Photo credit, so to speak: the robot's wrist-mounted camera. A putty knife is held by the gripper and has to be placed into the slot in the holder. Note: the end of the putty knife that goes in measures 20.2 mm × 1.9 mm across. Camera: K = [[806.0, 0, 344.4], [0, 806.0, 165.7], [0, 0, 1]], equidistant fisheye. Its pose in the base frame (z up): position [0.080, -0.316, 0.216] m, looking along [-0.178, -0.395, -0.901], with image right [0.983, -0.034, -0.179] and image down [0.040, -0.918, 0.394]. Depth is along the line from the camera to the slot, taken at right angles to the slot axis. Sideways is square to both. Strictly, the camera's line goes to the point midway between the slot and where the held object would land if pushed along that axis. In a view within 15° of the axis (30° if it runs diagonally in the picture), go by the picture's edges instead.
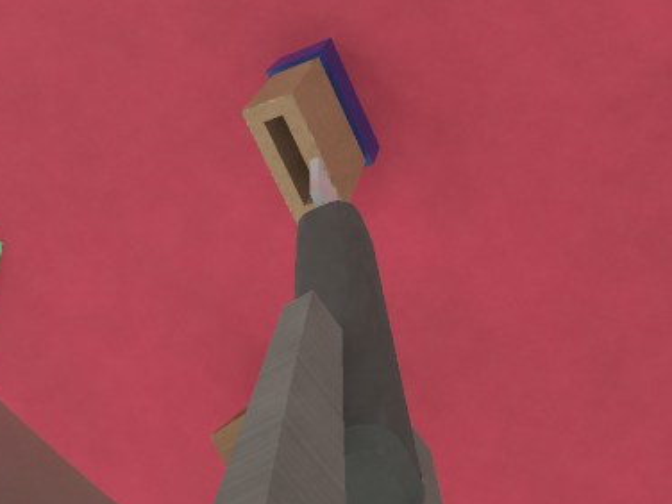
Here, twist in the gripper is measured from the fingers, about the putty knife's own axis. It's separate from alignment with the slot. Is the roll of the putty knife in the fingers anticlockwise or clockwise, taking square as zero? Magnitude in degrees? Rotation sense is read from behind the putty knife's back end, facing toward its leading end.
10 degrees clockwise

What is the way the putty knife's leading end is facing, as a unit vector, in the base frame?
[-0.22, -0.13, -0.97]

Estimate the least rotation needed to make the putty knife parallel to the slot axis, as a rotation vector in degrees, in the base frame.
[8, -13, 0]

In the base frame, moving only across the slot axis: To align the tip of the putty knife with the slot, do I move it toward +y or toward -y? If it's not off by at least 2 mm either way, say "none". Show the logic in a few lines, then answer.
Move to the right ≈ -10.7 mm, along [0.88, -0.48, 0.00]
Move further from the camera ≈ 0.1 mm, along [-0.48, -0.88, 0.00]
y: -10.7 × -0.48 + 0.1 × -0.88 = 5.0 mm
=> +y

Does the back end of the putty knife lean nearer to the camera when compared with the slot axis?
yes

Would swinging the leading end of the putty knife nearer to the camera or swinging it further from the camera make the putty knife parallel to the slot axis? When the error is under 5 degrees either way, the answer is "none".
nearer

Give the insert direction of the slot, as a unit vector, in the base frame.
[0.00, 0.00, -1.00]

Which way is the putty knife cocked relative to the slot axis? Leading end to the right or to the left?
left

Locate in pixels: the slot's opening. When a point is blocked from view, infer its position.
(293, 161)

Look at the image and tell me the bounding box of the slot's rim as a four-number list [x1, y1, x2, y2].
[263, 114, 323, 206]

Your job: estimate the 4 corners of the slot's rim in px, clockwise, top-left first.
(263, 122), (282, 114), (323, 200), (304, 206)

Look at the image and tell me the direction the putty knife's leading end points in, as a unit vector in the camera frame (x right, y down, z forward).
[-0.04, -0.27, 0.96]

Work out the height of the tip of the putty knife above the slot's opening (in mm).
3.1

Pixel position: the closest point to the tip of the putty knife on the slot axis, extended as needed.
(290, 166)

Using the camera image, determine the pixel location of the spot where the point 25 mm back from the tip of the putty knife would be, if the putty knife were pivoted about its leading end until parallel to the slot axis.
(307, 237)
